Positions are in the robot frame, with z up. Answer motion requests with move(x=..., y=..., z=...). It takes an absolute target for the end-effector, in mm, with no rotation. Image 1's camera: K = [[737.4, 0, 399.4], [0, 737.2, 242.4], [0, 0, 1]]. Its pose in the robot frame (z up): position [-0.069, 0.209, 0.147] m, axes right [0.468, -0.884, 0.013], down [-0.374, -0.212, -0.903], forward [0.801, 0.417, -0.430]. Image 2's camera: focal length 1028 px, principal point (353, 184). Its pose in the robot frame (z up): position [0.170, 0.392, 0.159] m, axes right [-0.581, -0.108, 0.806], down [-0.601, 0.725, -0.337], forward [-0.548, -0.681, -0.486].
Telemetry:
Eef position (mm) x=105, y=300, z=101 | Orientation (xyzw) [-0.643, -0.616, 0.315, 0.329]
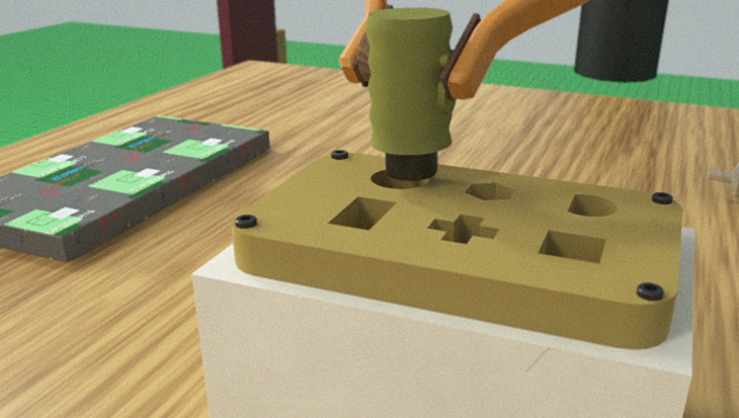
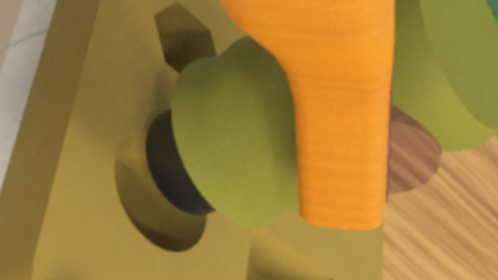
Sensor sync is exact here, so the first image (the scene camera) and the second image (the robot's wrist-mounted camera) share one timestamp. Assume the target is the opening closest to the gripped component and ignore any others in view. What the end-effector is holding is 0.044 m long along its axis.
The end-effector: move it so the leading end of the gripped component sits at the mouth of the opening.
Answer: move(x=105, y=304, z=98)
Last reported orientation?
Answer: [-0.643, -0.616, 0.315, 0.329]
